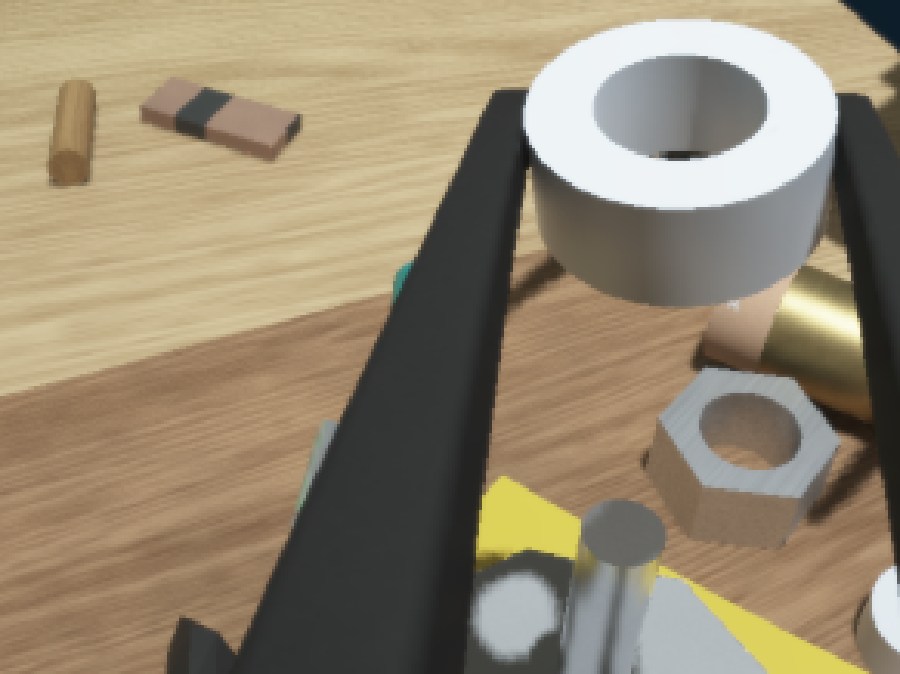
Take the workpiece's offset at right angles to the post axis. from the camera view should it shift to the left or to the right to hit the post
to the right

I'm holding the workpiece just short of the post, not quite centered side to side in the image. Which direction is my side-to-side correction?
Rightward.

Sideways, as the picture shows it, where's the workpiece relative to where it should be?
Too far left

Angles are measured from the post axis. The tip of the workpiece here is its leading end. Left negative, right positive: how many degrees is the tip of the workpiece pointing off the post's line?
10°

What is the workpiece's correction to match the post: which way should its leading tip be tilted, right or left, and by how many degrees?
Left, 10 degrees

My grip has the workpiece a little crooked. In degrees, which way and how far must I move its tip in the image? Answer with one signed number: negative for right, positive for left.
10°

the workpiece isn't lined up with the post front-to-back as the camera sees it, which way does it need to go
back, away from the camera

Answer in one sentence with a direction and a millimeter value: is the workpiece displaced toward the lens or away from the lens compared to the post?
It is displaced 2 mm toward the lens.

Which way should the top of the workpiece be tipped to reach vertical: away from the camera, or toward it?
away

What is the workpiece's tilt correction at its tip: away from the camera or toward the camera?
The tip needs 6° toward the camera.

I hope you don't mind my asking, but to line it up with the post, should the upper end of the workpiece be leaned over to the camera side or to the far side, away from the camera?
Far side
